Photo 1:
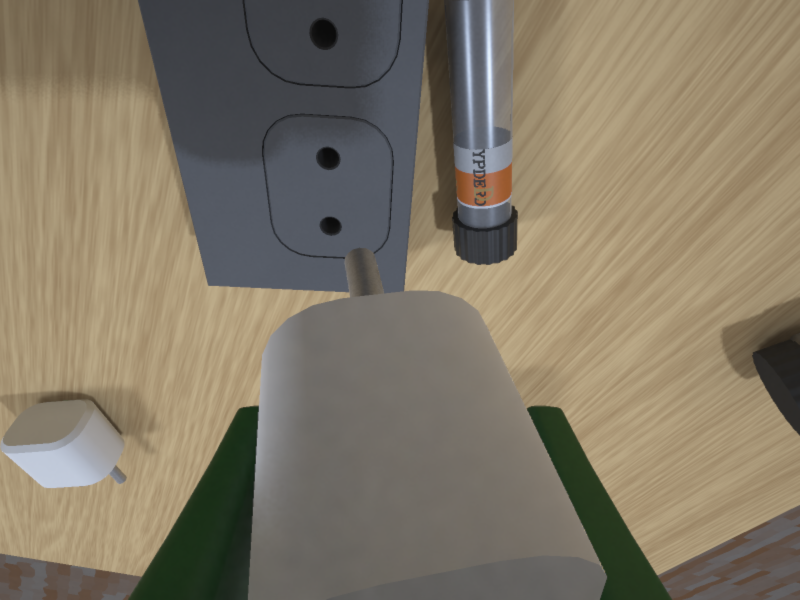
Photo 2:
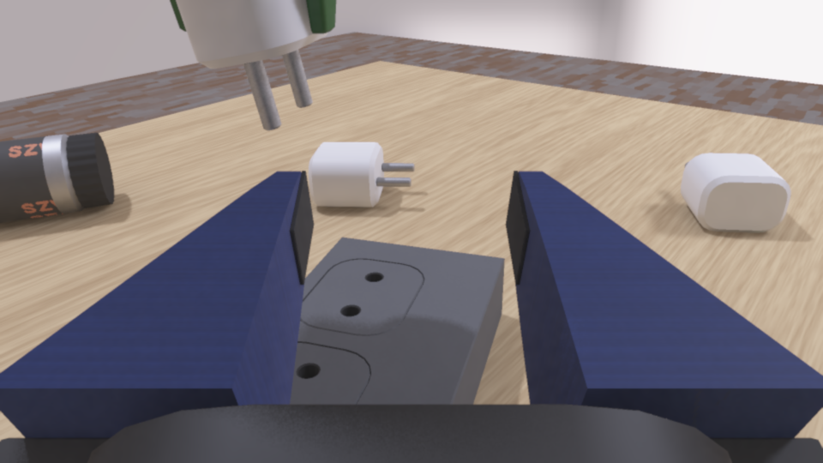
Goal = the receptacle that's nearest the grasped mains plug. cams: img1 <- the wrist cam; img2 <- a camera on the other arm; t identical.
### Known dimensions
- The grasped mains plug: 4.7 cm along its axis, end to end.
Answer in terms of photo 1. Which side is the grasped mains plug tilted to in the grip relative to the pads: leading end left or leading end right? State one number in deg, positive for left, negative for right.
10

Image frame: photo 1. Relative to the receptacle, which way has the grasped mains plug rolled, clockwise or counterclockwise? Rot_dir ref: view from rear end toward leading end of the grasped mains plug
Counterclockwise

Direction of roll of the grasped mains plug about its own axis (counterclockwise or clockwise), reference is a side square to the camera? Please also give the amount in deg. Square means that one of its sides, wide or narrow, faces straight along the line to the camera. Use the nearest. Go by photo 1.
Clockwise, 5°

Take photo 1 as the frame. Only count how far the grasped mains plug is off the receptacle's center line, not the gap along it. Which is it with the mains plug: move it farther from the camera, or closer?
Move it farther from the camera, 11.8 mm.

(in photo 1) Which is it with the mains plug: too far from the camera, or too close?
Too close to the camera, 11.8 mm.

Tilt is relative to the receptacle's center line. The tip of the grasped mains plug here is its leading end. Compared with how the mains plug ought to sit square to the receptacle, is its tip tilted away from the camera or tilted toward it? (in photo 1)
Away from the camera

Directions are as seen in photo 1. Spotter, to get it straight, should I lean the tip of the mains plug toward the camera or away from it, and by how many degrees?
Toward the camera, 3°

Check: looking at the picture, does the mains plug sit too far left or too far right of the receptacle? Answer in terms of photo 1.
Too far right
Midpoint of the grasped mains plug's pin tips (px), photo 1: [363, 310]
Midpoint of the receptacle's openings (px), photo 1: [329, 194]
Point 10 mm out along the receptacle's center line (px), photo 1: [324, 213]
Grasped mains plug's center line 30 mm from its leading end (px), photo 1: [397, 491]
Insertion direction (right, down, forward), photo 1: [0.00, -0.64, 0.77]
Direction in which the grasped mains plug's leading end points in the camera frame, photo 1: [-0.18, -0.62, 0.76]
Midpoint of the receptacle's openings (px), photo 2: [363, 293]
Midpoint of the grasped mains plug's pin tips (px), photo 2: [290, 116]
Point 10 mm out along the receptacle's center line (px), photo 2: [360, 264]
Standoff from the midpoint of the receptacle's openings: 0.0563 m
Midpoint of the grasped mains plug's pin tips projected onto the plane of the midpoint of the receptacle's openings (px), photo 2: [312, 305]
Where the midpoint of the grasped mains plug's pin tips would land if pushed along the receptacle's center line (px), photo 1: [376, 159]

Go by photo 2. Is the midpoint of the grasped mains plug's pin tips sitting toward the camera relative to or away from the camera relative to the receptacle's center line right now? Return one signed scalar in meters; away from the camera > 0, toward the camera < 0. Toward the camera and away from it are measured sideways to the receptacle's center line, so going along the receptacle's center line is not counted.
-0.0036

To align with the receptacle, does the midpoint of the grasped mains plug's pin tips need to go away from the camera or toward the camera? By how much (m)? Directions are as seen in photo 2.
Away, 0.0036 m
